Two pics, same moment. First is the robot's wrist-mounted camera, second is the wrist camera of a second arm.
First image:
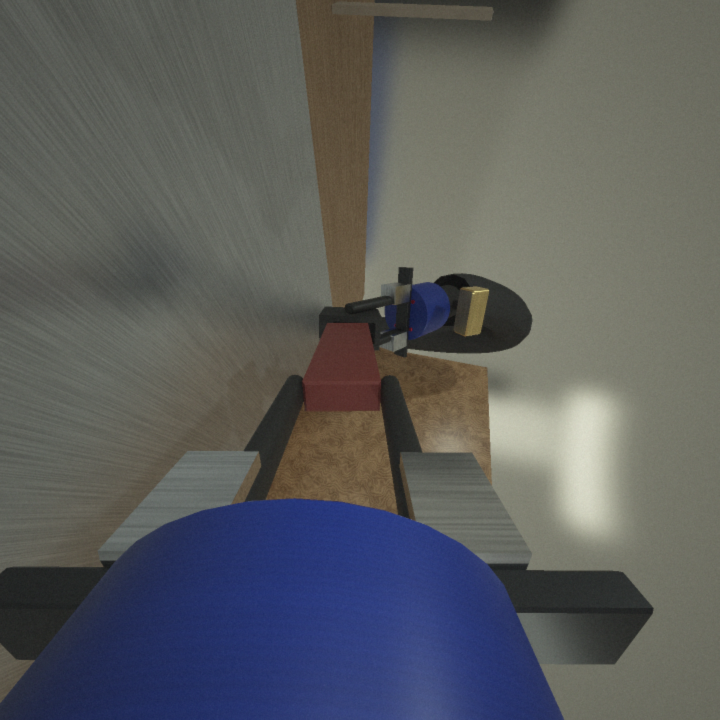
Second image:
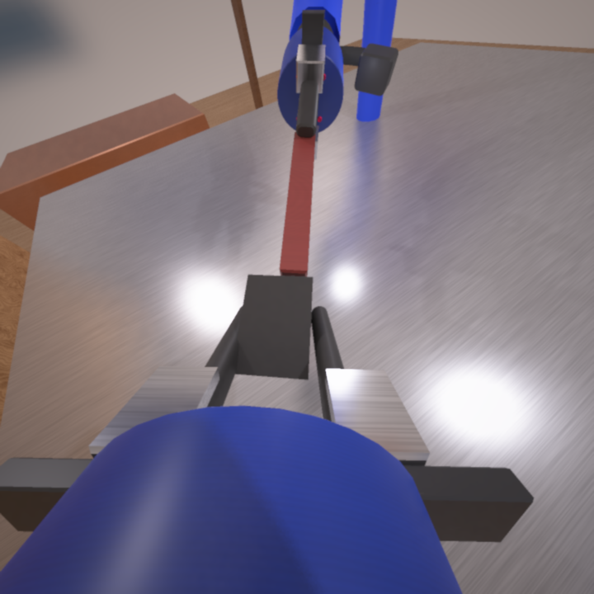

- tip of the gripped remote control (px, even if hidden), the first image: (347, 331)
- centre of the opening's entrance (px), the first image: (353, 332)
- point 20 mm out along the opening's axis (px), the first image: (353, 338)
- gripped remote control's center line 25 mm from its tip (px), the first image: (347, 338)
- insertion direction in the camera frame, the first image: [0.00, -0.36, 0.93]
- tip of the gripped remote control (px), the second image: (294, 285)
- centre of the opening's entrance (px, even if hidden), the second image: (286, 294)
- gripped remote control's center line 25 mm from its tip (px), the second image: (296, 252)
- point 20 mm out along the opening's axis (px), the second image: (288, 266)
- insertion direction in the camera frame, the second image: [-0.07, 0.93, -0.36]
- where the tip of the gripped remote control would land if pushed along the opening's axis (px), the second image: (292, 298)
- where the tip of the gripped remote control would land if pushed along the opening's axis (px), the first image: (348, 328)
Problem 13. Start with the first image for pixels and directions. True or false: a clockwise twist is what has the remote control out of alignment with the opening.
False
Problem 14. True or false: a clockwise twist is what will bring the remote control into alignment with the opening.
True
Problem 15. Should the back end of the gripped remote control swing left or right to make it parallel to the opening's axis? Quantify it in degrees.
1° left
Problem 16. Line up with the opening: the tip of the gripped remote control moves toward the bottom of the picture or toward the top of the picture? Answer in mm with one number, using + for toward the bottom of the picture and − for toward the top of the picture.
4
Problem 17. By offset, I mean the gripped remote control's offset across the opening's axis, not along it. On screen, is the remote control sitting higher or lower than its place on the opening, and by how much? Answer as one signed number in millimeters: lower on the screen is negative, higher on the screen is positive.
+4 mm
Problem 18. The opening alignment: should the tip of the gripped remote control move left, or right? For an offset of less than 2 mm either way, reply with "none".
right
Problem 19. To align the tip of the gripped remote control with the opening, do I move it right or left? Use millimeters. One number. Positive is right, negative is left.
6
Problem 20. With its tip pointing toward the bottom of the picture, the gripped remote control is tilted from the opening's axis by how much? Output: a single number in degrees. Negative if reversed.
0
